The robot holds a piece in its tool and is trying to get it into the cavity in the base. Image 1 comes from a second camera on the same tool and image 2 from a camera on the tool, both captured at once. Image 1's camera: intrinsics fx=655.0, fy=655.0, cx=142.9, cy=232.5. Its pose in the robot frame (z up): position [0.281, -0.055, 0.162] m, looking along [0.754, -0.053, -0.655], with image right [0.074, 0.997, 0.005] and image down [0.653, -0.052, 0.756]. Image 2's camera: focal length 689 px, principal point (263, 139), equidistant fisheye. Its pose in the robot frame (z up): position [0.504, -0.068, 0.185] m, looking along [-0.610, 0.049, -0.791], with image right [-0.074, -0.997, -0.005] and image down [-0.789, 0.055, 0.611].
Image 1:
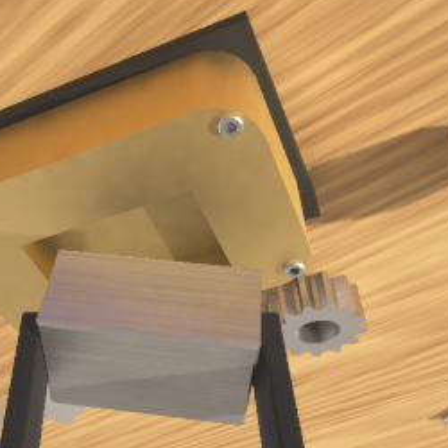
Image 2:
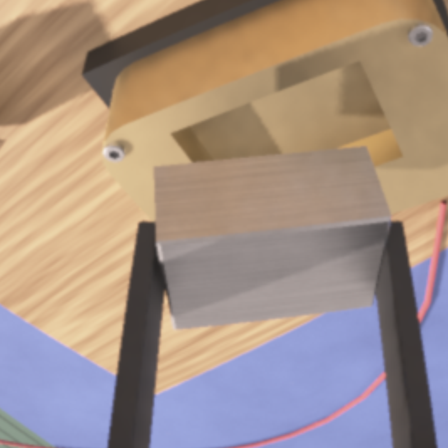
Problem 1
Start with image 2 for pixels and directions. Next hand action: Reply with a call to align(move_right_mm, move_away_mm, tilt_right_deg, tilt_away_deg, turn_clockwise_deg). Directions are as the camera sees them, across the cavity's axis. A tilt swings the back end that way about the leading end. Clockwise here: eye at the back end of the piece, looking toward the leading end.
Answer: align(7.3, -2.4, -6, 1, -25)
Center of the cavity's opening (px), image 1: (130, 262)
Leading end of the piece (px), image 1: (158, 301)
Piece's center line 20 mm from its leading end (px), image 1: (146, 376)
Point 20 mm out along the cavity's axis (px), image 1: (125, 326)
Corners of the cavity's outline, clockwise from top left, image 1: (19, 245), (191, 190), (238, 278), (81, 320)
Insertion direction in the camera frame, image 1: [0.04, -0.69, 0.72]
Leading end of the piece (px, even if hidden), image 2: (261, 203)
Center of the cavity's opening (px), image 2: (290, 145)
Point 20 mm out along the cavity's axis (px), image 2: (296, 212)
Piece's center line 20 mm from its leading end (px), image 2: (275, 278)
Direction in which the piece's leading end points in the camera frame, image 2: [-0.14, -0.66, 0.74]
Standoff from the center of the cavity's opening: 14.8 mm
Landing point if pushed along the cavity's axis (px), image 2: (259, 155)
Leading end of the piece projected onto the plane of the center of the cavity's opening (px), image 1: (159, 255)
